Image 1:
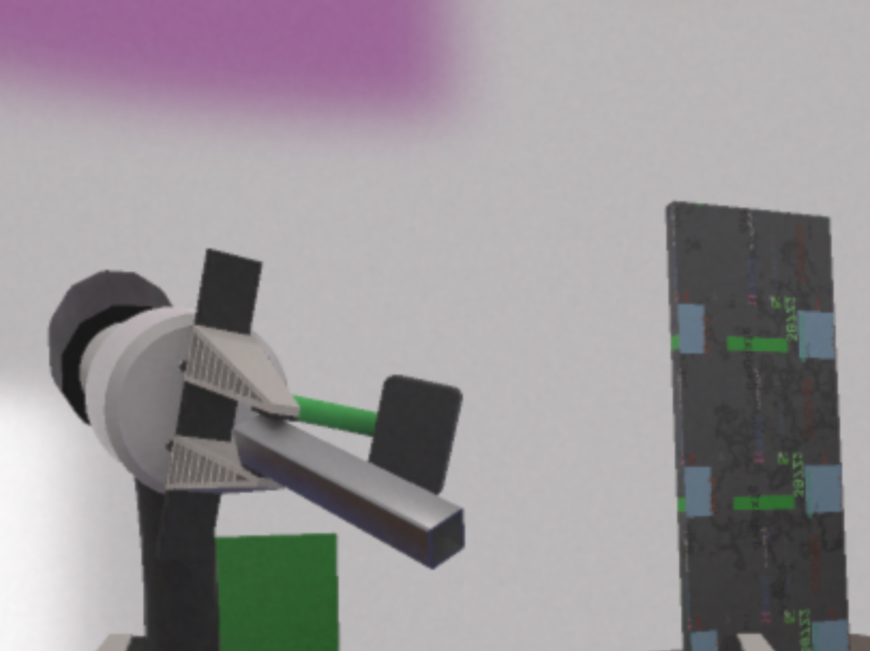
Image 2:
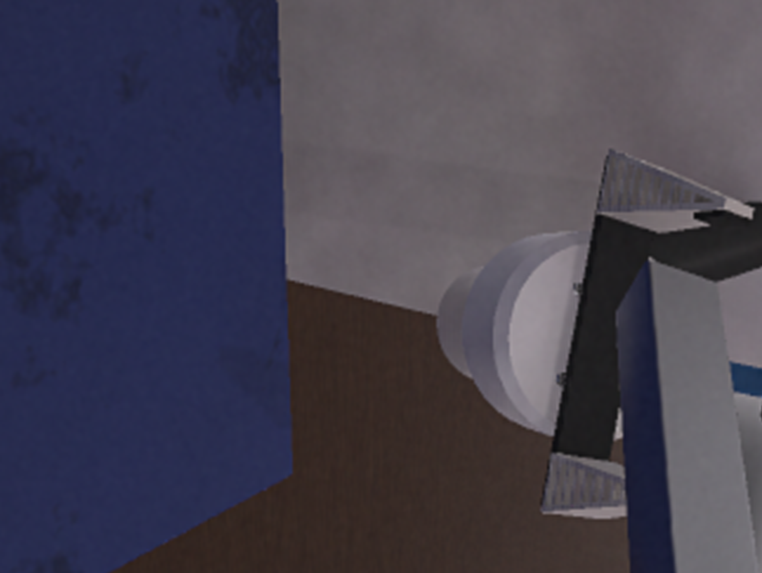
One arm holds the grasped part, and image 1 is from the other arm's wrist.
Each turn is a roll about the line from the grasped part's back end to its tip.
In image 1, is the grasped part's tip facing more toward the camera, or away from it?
Toward
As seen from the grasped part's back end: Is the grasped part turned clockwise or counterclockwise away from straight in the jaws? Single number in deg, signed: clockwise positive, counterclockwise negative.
28
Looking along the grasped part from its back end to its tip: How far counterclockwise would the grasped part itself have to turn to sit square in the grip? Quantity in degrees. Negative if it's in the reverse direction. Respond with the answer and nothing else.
28
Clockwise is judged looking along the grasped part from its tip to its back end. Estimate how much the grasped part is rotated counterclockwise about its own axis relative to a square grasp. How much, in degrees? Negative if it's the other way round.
28
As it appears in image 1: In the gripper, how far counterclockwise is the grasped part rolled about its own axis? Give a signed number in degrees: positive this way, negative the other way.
28
